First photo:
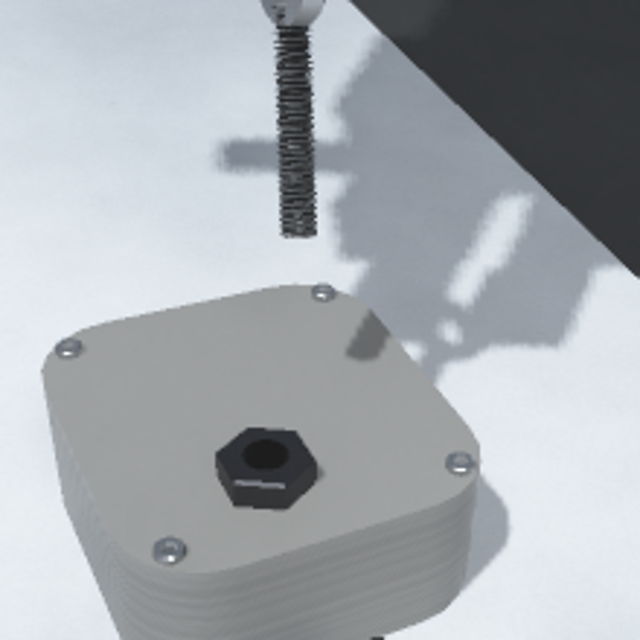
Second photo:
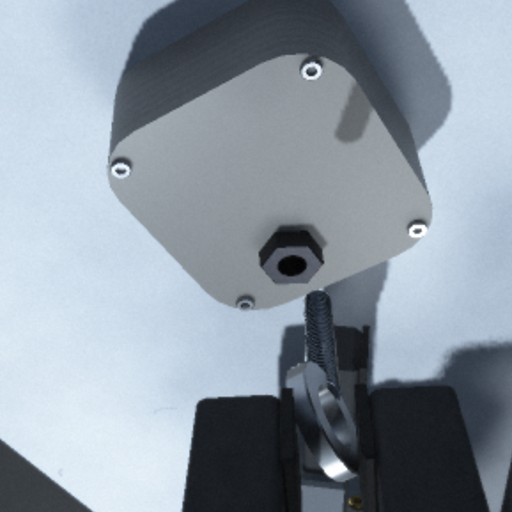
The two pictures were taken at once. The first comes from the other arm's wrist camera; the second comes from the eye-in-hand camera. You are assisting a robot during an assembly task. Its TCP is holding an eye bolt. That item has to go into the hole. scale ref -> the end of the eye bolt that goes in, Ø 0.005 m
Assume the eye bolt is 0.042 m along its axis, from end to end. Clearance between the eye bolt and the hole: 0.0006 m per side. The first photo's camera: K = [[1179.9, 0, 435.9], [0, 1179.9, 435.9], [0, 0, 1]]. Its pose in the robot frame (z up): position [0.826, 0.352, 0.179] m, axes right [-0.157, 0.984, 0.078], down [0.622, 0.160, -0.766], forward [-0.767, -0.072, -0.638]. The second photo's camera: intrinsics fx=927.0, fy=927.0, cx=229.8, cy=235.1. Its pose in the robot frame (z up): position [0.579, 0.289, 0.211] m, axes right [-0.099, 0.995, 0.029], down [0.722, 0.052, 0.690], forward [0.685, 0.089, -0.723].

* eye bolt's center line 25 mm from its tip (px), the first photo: [292, 28]
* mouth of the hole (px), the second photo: [292, 265]
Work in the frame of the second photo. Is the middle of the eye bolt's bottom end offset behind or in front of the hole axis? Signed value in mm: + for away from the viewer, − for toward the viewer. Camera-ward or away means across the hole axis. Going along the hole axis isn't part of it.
-15
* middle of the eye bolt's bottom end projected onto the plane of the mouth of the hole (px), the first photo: [297, 384]
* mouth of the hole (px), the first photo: [265, 454]
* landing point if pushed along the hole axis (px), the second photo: [305, 209]
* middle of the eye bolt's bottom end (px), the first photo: [298, 235]
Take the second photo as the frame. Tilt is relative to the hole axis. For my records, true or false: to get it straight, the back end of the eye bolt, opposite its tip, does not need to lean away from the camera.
False
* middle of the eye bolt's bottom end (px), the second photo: [317, 301]
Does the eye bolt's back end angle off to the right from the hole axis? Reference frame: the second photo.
no
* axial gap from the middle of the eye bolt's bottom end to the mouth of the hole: 24 mm
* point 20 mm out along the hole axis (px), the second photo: [300, 340]
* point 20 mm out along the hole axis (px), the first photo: [263, 328]
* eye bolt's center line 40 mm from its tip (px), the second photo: [327, 447]
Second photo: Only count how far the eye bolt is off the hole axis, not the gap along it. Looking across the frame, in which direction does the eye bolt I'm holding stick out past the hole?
To the right.
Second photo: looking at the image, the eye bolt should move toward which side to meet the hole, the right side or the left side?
the left side
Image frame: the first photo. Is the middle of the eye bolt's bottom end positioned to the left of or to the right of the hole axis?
right
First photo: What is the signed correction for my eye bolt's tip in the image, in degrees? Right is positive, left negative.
-2°
